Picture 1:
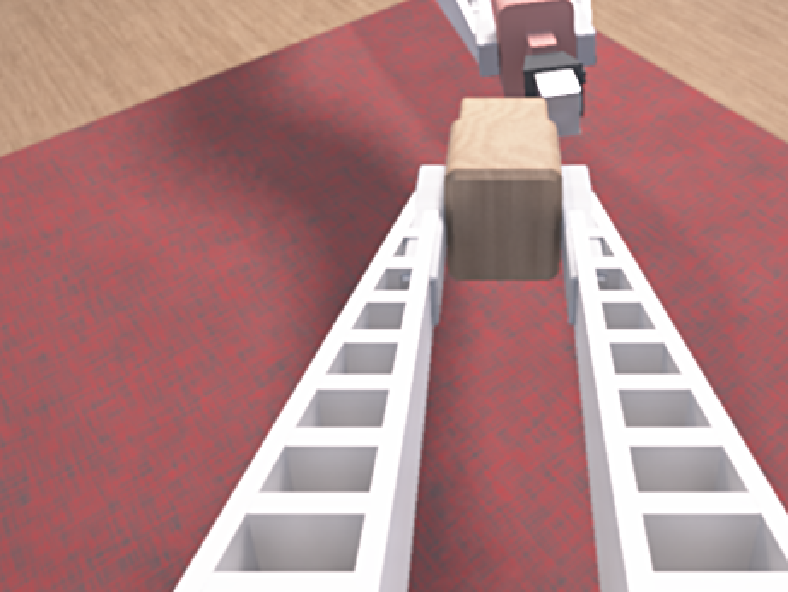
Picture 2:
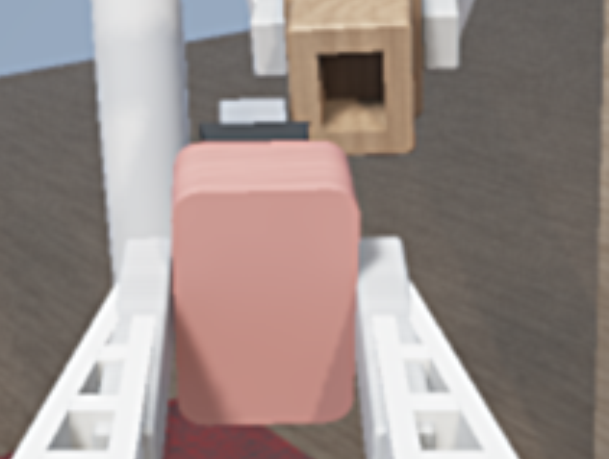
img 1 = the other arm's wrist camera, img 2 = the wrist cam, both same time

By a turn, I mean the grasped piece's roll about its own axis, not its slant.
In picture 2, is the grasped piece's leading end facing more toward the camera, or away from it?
away
